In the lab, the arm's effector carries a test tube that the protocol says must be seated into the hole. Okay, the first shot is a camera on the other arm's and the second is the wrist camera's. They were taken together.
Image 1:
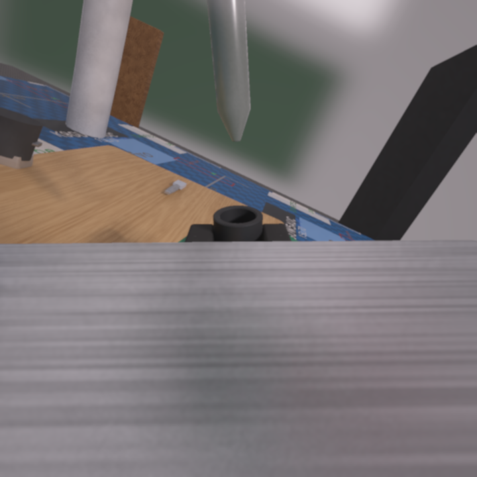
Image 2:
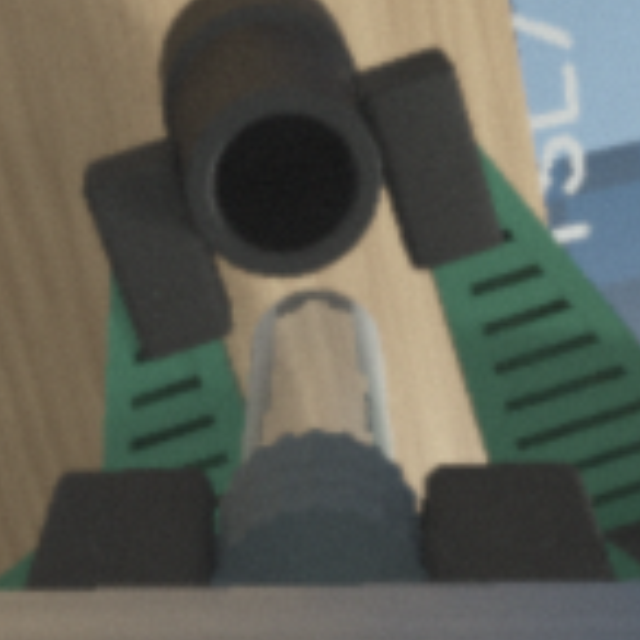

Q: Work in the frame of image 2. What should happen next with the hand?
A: Swing the test tube's tail end 4 deg right and 5 deg to the far side, pivoting on its tip. Shift the test tube 2.1 mm to the near side. Then guide it straight in.
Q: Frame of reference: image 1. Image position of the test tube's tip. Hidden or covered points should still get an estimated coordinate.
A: [236, 140]
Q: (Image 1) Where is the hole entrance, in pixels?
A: [237, 214]
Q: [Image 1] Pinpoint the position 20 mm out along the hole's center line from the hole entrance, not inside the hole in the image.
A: [237, 164]
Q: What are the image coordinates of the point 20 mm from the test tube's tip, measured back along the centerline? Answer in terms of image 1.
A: [231, 73]
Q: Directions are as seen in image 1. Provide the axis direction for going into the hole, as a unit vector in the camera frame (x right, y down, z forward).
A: [0.00, 0.86, 0.50]
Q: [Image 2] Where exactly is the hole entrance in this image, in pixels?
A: [284, 186]
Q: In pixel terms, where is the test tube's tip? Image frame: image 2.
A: [315, 314]
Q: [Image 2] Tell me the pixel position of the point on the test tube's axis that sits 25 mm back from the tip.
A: [317, 419]
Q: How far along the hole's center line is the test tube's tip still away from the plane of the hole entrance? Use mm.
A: 28.4 mm
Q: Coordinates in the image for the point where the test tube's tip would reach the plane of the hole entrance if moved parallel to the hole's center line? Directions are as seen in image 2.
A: [287, 206]
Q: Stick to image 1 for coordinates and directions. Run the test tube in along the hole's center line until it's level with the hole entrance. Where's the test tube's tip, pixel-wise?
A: [237, 216]
